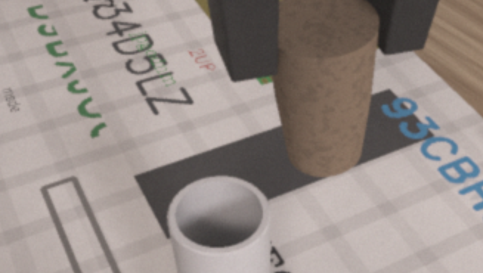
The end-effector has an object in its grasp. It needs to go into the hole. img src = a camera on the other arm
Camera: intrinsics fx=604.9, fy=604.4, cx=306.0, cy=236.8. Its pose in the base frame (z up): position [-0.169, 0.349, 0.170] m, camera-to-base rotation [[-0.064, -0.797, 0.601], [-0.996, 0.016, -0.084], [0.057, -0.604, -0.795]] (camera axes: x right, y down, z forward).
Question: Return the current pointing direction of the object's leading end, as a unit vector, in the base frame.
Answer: [0.02, -0.10, -1.00]

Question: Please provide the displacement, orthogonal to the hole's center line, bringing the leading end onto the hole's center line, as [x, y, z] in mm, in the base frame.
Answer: [-6.7, 22.6, 0.0]

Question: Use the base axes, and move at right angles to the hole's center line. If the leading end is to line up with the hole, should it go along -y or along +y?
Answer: +y

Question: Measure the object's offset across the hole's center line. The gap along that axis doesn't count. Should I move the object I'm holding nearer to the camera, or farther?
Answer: I should move it nearer.

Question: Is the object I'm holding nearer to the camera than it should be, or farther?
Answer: It's farther than it should be.

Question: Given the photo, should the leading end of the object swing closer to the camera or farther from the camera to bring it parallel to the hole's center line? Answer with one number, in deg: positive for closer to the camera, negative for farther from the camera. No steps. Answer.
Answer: +1.3

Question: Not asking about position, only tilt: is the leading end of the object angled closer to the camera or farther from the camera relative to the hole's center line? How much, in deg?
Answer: Farther, 1.3°
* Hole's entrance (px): [219, 212]
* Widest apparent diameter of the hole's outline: 88 px
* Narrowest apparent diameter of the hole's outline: 67 px
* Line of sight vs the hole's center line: 39.6°
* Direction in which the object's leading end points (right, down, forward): [0.04, 0.58, 0.81]

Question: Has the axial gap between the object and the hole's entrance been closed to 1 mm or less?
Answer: No
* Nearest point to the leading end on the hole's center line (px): [215, 173]
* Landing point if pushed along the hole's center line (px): [319, 189]
